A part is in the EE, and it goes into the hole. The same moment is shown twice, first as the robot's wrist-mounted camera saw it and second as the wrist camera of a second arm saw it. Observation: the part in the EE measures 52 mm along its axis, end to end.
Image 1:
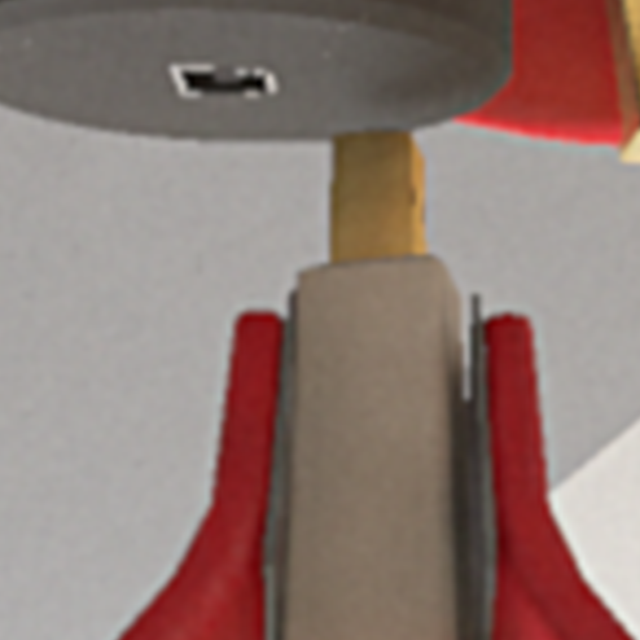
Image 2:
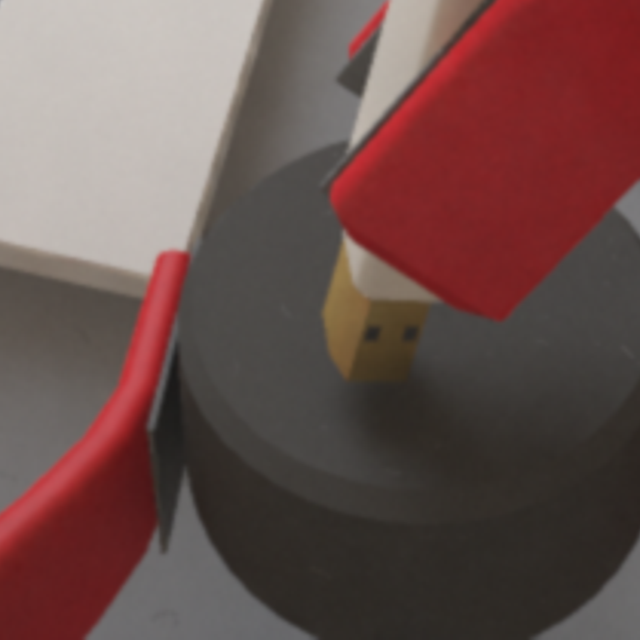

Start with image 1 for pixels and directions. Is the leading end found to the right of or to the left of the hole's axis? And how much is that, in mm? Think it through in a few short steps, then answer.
Leading end at (379, 147), hole at (225, 81)
Gap along the axis ≈ 4.0 mm
Pushed straight in, it lands at (380, 102)
Its miss has a component of 156.3 px right
Scale that way ≈ 10.89 px/mm
Offset = 156.3 / 10.89 = 14.4 mm
Answer: Right, 14.4 mm
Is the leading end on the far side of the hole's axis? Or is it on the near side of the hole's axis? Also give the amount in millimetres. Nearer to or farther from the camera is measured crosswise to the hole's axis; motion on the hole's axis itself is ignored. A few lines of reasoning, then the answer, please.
Image 1: leading end at (379, 147), hole at (225, 81)
Image 2: leading end at (369, 348), hole at (440, 270)
Let g be the gap along the axis, d the offset away from image 1's camera, and s the offset to the right in image 1
s ≈ 14.4 mm
In image 1 it looks 5.2 mm out along the axis: 0.97 g + 0.23 d - 0.01 s = 5.2
In image 2 it looks -6.6 mm across the axis (right is positive): -1.0 d - 0.02 s = -6.6
Solving: g = 4.0 mm, d = 6.3 mm
Answer: Far side, 6.3 mm
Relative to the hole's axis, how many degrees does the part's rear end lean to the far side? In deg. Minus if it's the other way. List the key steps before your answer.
If it were straight, the part would be seen about 79° from end-on
It's seen about 65° from end-on
Its rear end leans 79 - 65 = 14° to the near side, so its leading end points to the far side
Answer: -14
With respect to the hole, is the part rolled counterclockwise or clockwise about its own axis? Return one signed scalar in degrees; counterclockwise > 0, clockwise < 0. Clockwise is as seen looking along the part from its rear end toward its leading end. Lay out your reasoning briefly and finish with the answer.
Across its leading end, its midline runs from (341, 152) to (418, 143)
Matched to the hole, that would run from (340, 148) to (419, 147)
So it's rolled about 13° counterclockwise
Answer: +13
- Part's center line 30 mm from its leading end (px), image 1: (379, 519)
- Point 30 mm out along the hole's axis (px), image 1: (195, 470)
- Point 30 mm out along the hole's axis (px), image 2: (444, 19)
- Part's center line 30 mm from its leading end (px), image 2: (451, 76)
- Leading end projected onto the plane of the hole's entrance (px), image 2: (369, 383)
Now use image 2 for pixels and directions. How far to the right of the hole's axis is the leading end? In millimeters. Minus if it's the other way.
-7.1
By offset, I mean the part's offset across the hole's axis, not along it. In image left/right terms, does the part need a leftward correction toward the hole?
No
